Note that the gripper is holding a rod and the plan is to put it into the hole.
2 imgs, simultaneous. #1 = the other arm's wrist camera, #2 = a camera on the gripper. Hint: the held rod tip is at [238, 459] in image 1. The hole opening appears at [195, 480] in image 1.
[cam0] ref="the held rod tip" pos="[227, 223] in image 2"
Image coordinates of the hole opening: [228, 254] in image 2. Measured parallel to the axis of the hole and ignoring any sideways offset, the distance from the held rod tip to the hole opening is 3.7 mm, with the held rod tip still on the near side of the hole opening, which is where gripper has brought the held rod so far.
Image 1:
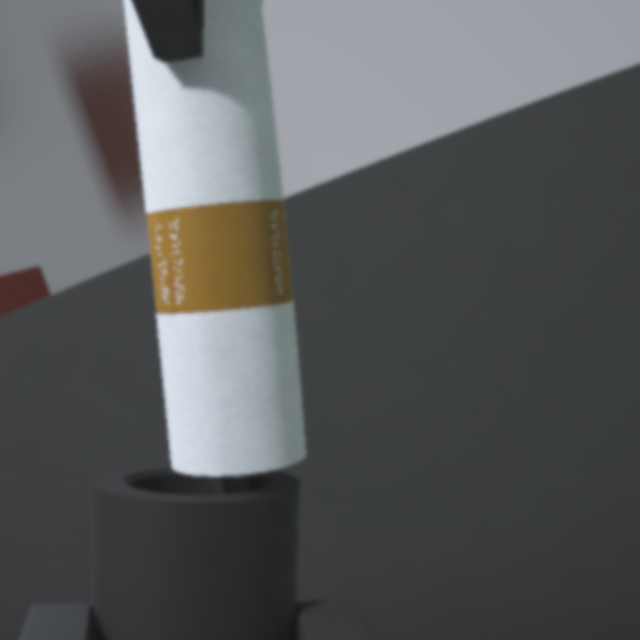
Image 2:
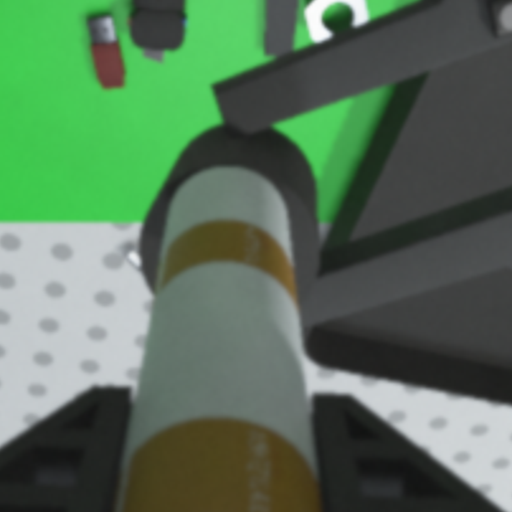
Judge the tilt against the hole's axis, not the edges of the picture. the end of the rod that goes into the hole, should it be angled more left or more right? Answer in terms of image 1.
left
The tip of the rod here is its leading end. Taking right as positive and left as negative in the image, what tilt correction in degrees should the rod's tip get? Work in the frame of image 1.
-6°
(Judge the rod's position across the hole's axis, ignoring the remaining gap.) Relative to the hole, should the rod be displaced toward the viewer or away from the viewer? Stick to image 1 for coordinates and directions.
Away from the viewer
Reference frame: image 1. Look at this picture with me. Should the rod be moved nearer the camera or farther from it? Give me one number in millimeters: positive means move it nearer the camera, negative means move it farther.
-1.9 mm
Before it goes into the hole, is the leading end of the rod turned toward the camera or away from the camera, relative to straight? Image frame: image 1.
away
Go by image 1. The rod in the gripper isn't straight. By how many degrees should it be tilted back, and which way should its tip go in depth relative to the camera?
2°, tip toward the camera
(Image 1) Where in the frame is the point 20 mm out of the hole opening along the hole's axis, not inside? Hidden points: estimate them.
[197, 349]
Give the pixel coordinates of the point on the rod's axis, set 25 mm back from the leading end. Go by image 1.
[223, 293]
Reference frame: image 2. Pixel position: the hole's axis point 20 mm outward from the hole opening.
[217, 295]
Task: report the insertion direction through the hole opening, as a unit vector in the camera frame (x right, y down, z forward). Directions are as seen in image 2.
[0.09, -0.35, 0.93]
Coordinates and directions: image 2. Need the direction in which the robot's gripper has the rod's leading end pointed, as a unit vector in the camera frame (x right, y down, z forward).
[0.02, -0.43, 0.90]
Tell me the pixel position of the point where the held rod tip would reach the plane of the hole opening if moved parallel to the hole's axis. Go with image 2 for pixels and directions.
[229, 217]
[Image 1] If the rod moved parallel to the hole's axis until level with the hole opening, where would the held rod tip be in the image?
[238, 483]
